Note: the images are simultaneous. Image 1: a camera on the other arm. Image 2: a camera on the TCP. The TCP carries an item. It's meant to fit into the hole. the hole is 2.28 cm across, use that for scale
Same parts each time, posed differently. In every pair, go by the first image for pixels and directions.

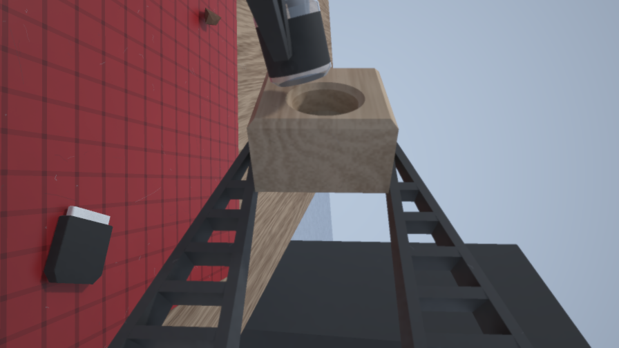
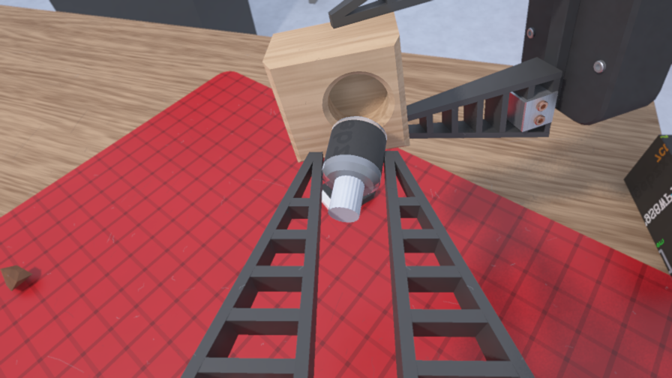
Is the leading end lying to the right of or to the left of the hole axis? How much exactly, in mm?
Left, 7.6 mm
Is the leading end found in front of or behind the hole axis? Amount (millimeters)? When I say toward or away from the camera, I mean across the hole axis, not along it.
Behind, 1.0 mm
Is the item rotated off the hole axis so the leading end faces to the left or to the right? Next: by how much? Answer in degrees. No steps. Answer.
Right, 13°
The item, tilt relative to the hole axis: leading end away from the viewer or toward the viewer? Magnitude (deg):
Toward, 13°
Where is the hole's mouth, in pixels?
(325, 97)

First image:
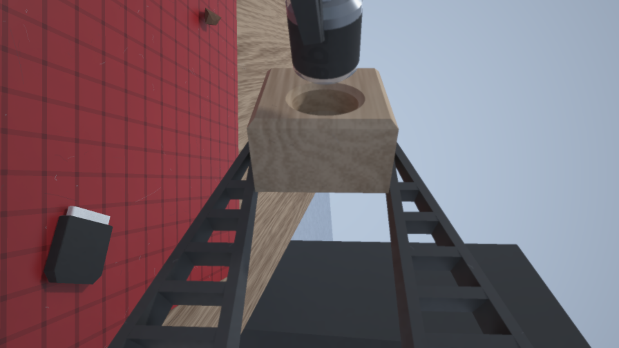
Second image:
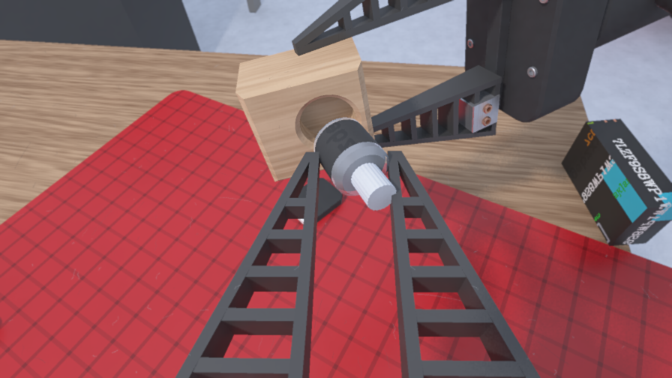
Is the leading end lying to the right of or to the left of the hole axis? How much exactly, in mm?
Right, 0.1 mm
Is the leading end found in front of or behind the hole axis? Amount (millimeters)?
In front, 2.2 mm
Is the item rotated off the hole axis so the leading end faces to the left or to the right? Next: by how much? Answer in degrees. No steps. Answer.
Right, 2°
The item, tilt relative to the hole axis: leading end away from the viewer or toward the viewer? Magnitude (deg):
Away, 16°
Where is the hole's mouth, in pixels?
(325, 97)

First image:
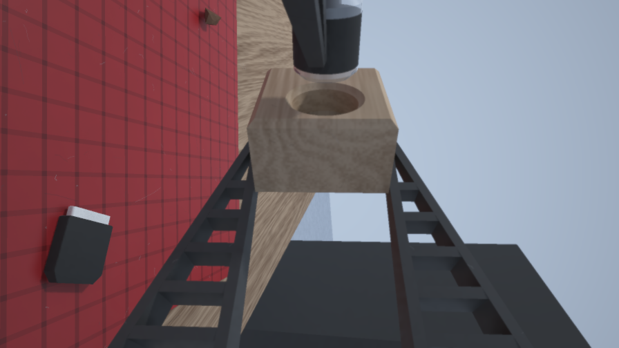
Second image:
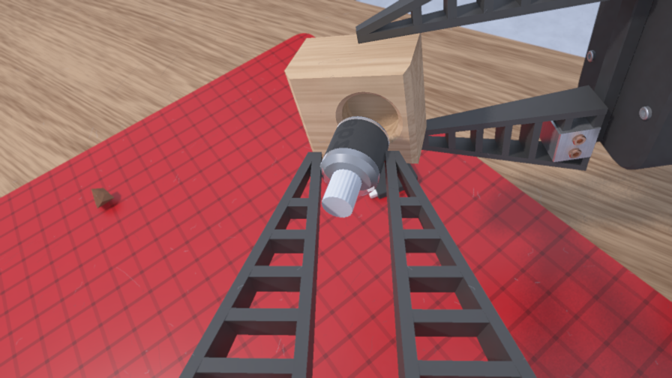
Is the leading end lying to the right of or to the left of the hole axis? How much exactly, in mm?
0.0 mm
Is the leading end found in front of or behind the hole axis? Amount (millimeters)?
0.0 mm
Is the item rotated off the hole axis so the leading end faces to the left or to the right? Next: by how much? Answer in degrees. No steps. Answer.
0°
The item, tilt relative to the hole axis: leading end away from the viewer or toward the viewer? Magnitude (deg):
0°
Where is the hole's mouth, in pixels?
(325, 97)
